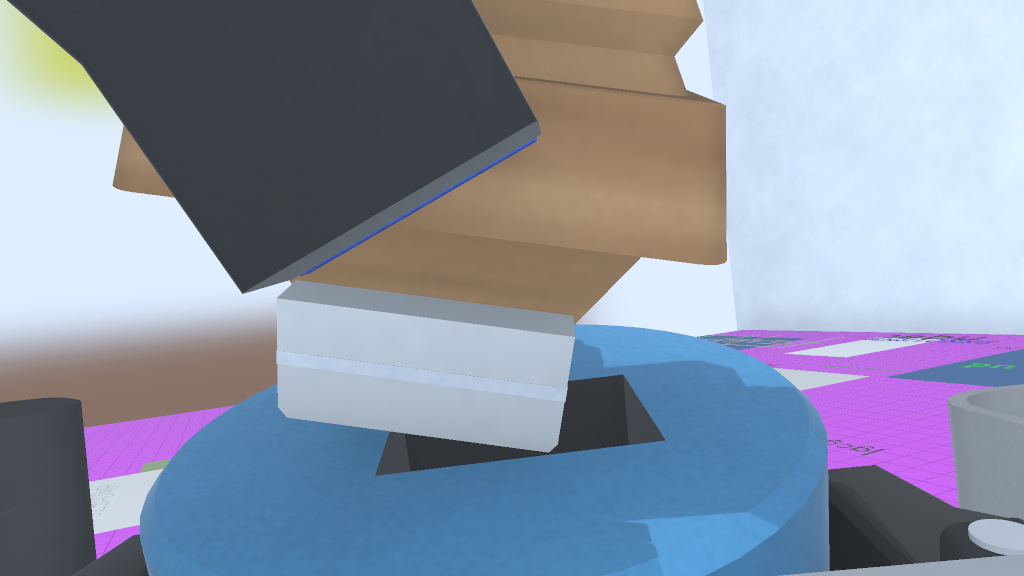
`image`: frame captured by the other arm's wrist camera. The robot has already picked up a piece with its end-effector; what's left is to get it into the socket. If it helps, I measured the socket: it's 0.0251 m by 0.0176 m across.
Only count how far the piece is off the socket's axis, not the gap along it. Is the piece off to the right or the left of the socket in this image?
The left
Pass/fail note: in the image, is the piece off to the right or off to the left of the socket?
Off to the left
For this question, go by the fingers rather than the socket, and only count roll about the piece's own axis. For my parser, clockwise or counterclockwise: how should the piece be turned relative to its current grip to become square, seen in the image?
clockwise
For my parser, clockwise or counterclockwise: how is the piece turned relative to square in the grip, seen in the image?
counterclockwise
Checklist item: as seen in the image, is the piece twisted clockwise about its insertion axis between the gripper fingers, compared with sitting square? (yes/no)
No
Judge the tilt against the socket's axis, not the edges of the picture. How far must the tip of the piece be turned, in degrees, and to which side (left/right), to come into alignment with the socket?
12 degrees, right
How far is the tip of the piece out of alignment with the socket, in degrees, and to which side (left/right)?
12 degrees, left
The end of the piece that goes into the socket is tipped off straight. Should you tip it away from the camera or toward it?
toward
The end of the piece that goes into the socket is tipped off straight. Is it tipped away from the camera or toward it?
away
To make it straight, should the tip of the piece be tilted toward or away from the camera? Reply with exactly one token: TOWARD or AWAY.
TOWARD
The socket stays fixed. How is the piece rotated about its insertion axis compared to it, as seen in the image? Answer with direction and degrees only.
clockwise 6 degrees
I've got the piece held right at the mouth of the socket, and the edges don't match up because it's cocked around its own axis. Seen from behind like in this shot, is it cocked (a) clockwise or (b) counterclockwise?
a
